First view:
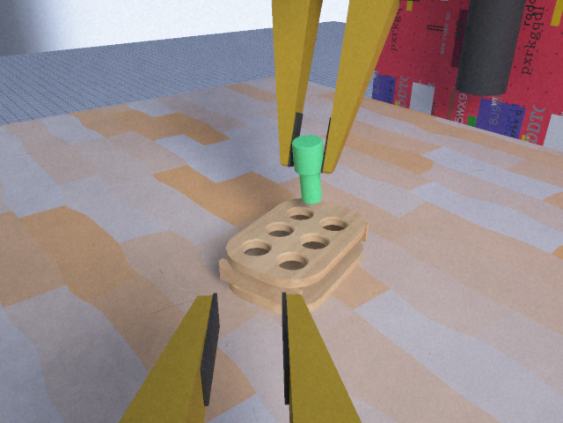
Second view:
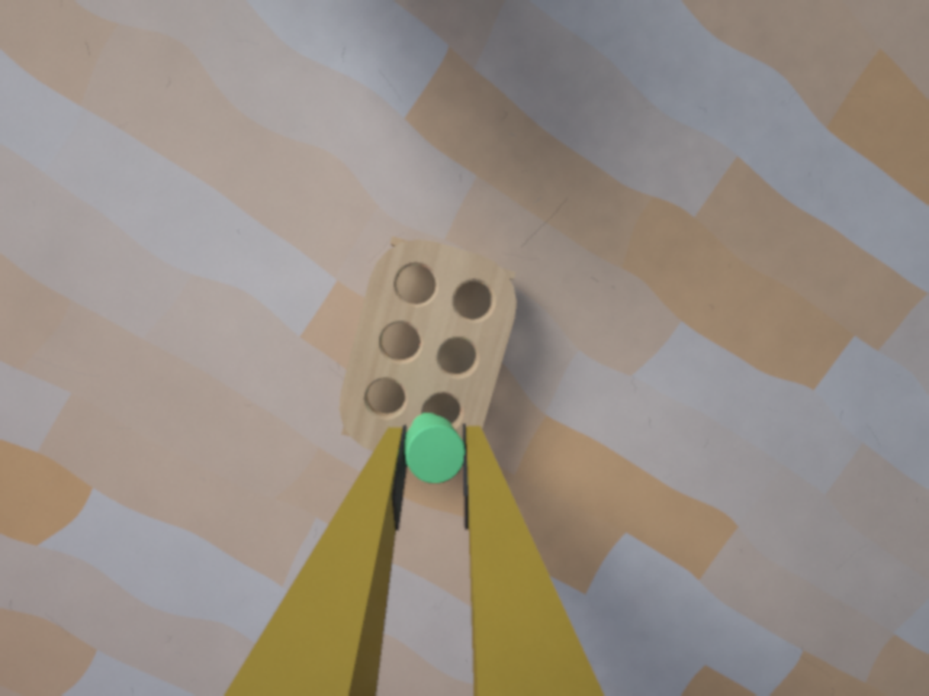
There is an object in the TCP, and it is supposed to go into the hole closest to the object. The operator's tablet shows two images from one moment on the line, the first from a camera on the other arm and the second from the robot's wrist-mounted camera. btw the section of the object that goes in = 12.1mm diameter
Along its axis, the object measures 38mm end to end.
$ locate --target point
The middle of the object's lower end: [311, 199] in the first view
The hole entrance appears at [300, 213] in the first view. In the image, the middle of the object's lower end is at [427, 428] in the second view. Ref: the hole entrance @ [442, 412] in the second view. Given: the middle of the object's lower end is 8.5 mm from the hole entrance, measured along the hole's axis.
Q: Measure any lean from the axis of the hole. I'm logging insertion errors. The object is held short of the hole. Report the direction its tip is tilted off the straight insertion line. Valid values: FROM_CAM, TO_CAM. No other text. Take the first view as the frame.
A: FROM_CAM

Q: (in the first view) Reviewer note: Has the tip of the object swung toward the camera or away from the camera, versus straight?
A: The tip has swung 5° away from the camera.

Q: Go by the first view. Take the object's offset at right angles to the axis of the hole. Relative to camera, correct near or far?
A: Near

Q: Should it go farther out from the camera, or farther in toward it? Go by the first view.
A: Farther in toward the camera, 2.1 mm.

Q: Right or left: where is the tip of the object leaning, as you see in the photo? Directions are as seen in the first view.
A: right

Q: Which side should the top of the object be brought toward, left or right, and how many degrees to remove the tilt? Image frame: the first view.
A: Right, 6°

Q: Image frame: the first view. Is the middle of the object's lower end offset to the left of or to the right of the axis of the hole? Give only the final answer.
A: Right

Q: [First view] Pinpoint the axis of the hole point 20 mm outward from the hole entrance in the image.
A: [300, 183]

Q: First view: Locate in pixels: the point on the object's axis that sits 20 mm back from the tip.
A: [309, 169]

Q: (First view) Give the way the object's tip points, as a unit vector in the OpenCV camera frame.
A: [0.10, 0.83, 0.55]

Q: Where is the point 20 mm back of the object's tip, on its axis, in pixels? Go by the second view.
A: [431, 440]

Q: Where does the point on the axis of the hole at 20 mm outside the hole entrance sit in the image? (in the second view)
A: [444, 428]

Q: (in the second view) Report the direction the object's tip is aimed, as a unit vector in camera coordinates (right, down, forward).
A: [-0.15, -0.02, 0.99]

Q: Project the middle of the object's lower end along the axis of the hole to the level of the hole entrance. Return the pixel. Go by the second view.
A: [427, 422]

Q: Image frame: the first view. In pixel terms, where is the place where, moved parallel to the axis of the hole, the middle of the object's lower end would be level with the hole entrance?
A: [311, 211]
